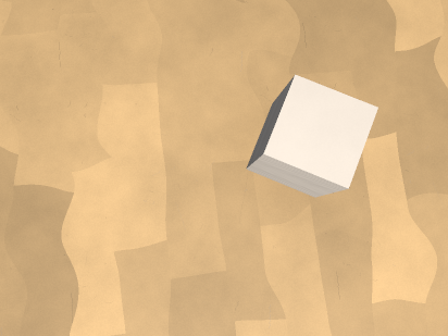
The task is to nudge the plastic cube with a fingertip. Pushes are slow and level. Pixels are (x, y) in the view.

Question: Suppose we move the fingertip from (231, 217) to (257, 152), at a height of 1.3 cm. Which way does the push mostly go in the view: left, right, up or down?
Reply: up

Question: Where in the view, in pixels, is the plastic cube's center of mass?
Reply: (305, 141)

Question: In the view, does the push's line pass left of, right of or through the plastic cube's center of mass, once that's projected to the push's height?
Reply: Left of it

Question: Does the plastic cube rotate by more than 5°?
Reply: Yes.
